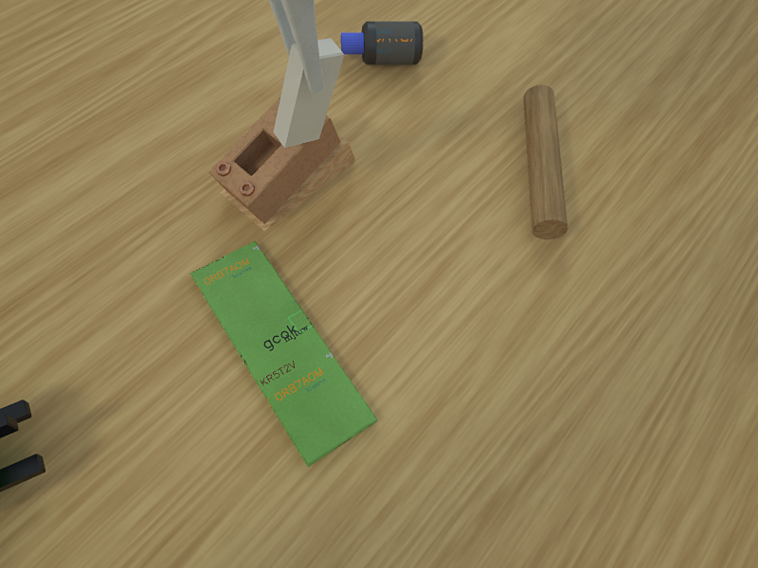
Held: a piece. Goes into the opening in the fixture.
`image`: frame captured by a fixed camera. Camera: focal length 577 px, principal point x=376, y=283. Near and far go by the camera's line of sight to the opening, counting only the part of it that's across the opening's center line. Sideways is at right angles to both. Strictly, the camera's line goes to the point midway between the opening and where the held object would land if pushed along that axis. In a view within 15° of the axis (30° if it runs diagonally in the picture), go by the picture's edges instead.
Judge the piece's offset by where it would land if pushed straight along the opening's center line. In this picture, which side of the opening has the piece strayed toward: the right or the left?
It has strayed toward the right.

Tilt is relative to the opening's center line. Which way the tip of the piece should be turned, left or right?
It should be turned to the right.

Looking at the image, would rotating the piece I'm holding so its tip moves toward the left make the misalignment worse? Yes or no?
Yes

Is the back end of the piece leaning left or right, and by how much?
Right, 32°

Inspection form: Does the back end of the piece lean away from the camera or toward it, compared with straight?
The back end leans 2° away from the camera.

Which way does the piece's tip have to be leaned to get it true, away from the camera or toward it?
Away

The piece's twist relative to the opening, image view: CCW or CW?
CW

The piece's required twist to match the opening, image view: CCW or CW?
CCW

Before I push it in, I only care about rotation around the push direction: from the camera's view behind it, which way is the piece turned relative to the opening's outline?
Clockwise
